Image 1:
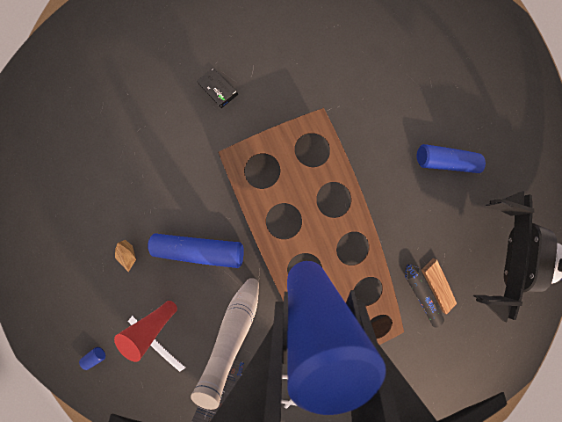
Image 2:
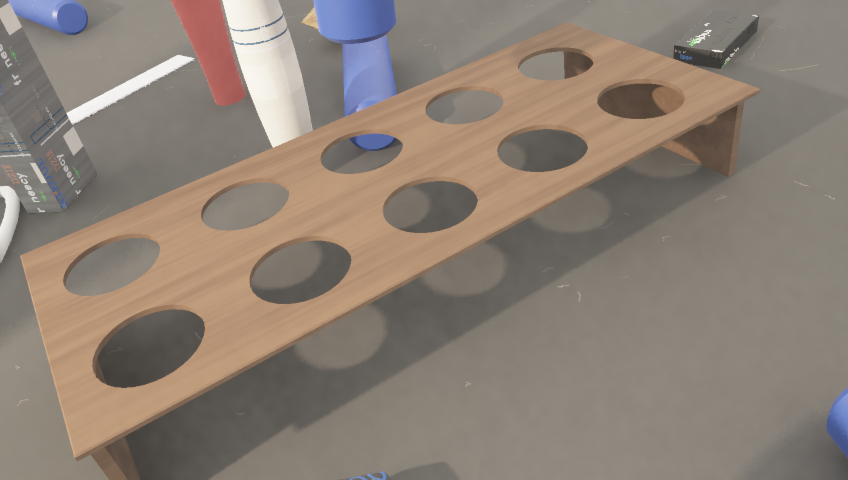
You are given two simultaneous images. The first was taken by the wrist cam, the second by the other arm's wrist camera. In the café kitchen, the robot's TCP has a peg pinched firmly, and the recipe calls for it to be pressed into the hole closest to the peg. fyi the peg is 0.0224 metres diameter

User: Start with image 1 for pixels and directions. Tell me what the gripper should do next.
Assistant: Swing the peg's rear end 4° away from the camera, pivoting on its tip. Move the peg 7.4 mm away from the camera. Then push it straight in.
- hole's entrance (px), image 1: [304, 270]
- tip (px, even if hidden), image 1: [306, 278]
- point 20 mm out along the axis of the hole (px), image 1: [307, 279]
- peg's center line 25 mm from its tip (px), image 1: [310, 293]
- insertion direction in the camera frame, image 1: [0.03, -0.05, 1.00]
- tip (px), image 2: [358, 31]
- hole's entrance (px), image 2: [361, 150]
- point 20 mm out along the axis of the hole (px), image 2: [347, 93]
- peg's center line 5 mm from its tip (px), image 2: [356, 14]
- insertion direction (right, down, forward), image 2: [0.15, 0.78, 0.61]
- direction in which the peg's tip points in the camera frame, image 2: [0.08, 0.79, 0.60]
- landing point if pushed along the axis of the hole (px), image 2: [382, 142]
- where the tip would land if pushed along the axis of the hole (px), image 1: [302, 261]
